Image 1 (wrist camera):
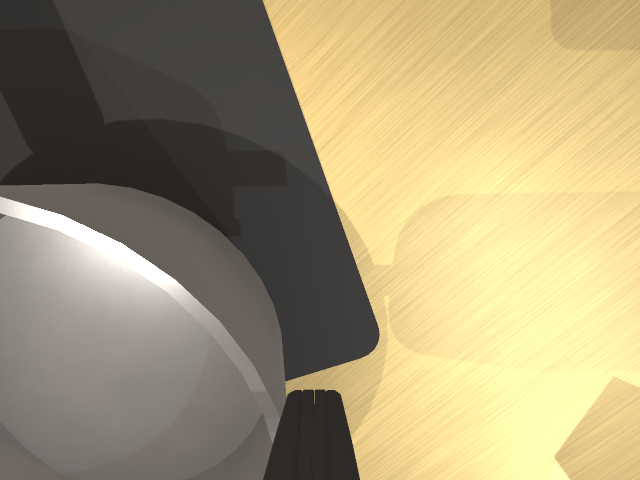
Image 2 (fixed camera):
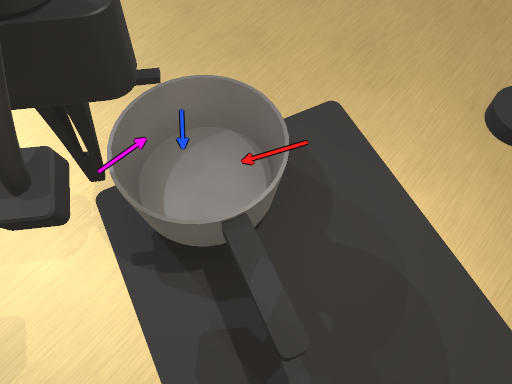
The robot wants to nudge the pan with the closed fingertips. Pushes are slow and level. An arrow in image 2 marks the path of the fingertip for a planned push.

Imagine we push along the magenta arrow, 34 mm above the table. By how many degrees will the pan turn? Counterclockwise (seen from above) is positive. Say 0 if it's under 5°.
-21
